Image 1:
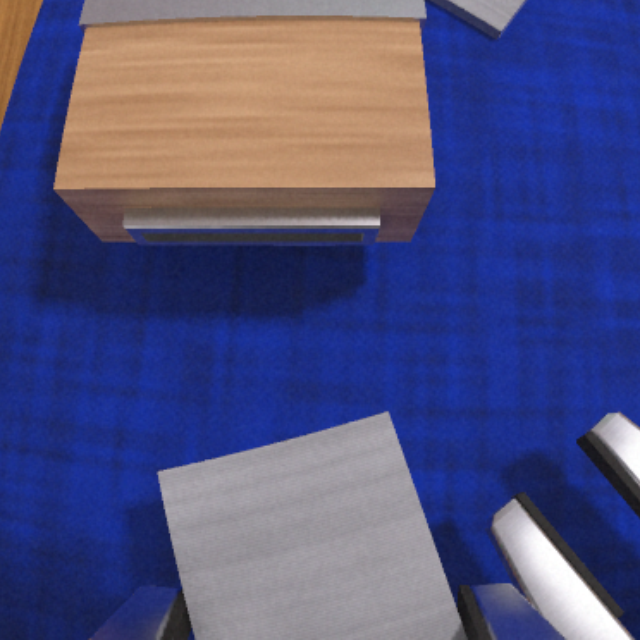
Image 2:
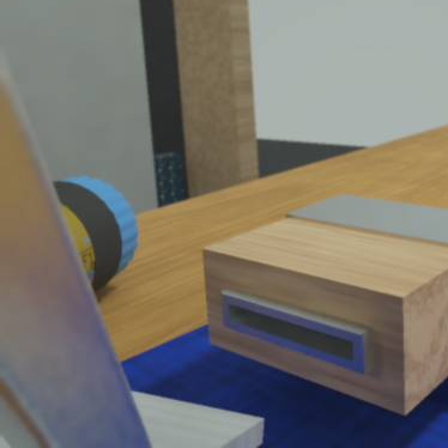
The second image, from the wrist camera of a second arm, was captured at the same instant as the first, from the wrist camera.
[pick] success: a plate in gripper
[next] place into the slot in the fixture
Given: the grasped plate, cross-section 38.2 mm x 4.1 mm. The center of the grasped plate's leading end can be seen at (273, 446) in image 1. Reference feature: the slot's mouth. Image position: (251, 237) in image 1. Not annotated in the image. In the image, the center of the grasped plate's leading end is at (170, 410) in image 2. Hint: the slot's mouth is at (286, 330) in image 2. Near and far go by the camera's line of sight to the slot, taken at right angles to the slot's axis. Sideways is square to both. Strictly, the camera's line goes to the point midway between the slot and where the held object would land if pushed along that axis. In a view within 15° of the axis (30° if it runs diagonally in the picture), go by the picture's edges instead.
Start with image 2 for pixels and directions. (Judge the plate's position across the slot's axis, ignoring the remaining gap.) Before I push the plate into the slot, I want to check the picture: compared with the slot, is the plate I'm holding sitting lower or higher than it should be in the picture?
lower

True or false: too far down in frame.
True

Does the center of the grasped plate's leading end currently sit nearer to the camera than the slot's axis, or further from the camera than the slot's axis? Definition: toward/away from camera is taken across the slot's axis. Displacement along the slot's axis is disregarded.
Nearer

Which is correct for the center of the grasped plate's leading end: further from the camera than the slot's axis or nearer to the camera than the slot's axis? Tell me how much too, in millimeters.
Nearer, 3.5 mm

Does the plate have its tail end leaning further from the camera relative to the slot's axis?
No

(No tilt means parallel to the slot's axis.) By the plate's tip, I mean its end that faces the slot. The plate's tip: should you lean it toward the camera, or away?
toward

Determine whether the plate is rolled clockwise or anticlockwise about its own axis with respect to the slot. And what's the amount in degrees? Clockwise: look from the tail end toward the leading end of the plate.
Anticlockwise, 1 deg

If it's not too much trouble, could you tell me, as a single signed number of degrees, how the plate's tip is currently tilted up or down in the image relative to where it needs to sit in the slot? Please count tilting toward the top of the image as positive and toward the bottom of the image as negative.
-3°
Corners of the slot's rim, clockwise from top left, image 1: (140, 233), (364, 233), (362, 241), (146, 241)
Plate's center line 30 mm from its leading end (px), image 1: (325, 626)
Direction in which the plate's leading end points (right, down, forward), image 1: [-0.28, -0.79, 0.54]
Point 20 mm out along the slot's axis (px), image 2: (219, 367)
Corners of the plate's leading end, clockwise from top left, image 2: (88, 381), (264, 418), (262, 442), (86, 403)
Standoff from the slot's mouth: 35.5 mm
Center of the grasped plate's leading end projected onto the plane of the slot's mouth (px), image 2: (300, 334)
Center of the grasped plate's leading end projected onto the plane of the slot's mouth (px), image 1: (275, 237)

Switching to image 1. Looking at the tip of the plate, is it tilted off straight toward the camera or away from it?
Away
